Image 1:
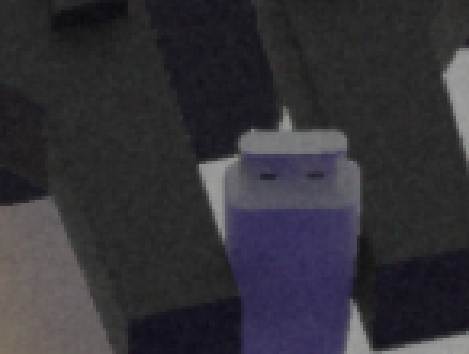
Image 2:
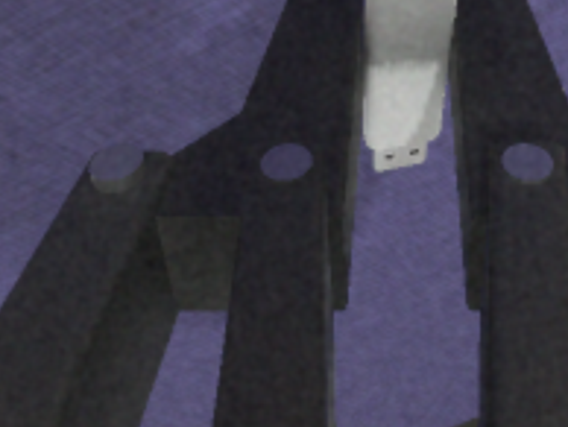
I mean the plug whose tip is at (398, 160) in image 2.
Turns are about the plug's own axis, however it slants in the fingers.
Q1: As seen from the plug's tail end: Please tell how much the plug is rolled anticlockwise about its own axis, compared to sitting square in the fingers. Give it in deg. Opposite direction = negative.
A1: 15
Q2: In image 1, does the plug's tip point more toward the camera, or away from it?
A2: toward
